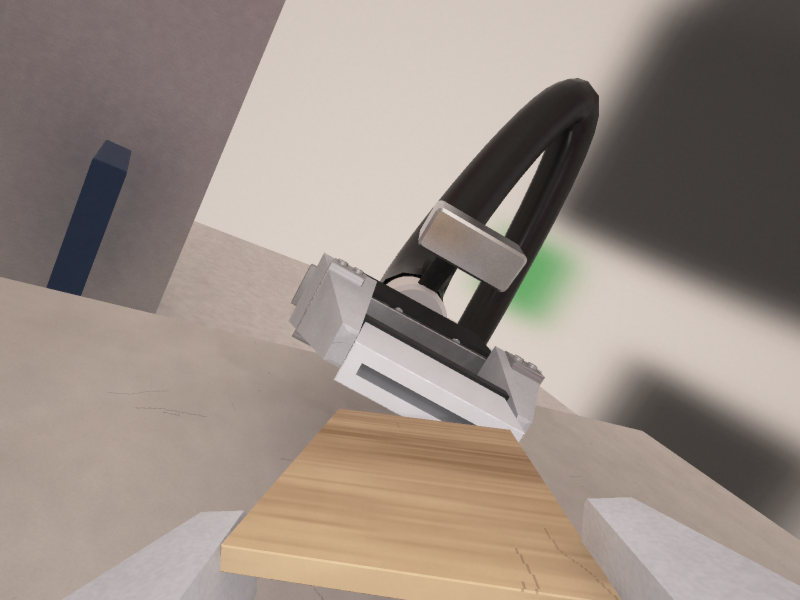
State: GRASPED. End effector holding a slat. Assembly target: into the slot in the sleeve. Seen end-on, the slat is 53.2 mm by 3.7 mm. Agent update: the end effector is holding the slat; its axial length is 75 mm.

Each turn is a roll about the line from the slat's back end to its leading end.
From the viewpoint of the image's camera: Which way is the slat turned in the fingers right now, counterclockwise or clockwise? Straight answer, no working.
Clockwise

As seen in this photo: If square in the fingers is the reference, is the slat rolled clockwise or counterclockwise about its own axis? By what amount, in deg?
Clockwise, 8°

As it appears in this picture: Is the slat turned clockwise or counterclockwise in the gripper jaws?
Clockwise
